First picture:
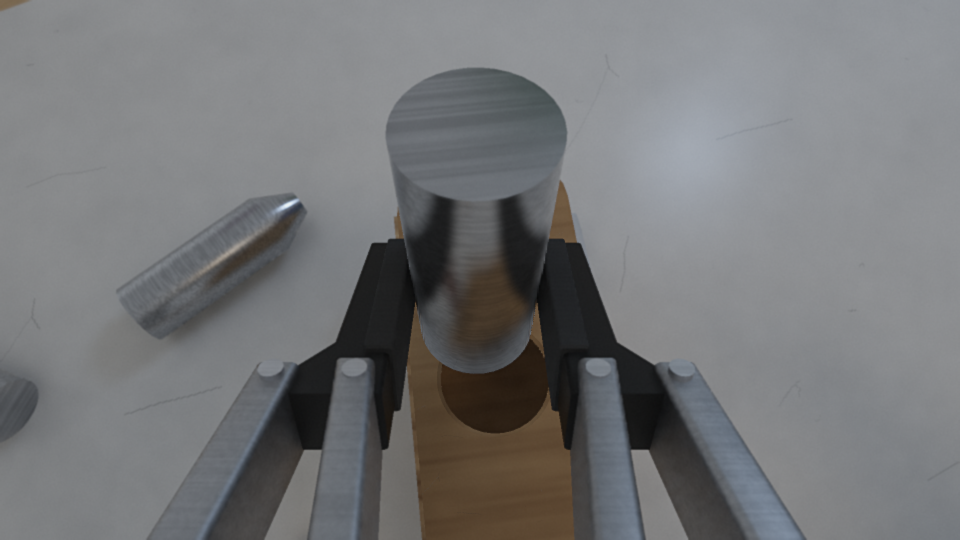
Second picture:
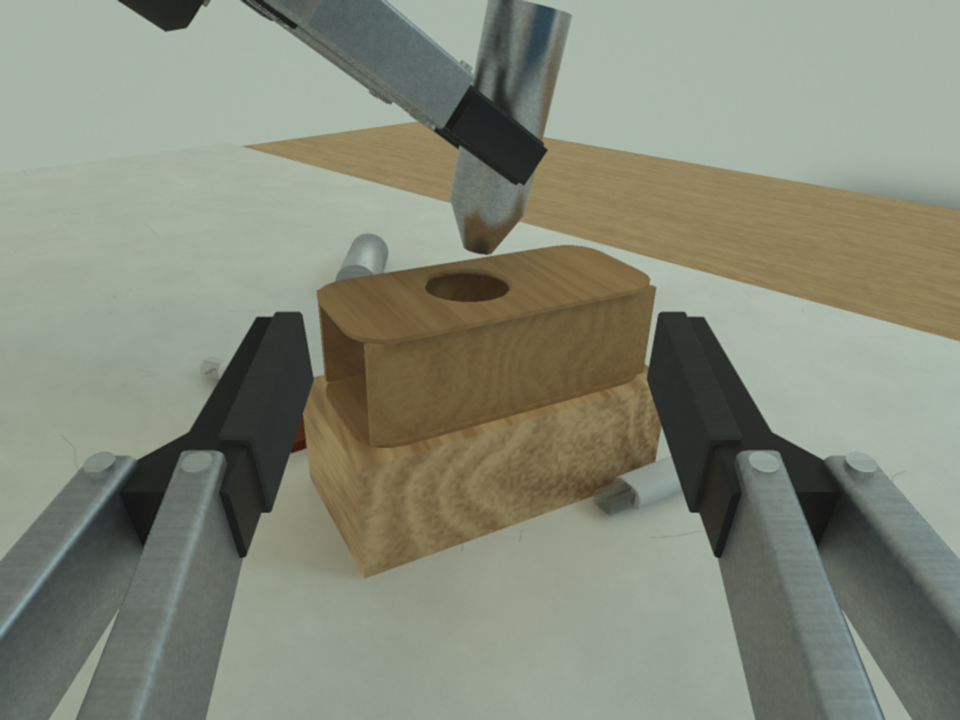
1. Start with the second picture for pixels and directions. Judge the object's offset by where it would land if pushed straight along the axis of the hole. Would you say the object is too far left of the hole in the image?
No
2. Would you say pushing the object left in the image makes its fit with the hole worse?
No
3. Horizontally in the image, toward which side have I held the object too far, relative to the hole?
The right.
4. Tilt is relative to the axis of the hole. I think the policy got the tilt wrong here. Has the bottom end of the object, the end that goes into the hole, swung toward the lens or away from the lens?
toward
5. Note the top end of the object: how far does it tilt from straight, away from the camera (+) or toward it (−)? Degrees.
4°
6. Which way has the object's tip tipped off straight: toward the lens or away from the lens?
Toward the lens, by 4°.
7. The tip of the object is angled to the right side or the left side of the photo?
It is angled to the left side.
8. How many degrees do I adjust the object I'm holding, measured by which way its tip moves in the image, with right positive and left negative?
11°
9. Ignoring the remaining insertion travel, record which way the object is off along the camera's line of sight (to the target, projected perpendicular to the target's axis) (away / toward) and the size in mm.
Away, 8.1 mm
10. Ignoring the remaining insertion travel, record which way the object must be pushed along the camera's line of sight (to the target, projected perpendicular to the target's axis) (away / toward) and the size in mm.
Toward, 8.1 mm
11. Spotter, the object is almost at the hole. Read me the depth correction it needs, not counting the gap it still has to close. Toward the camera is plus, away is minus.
+8.1 mm
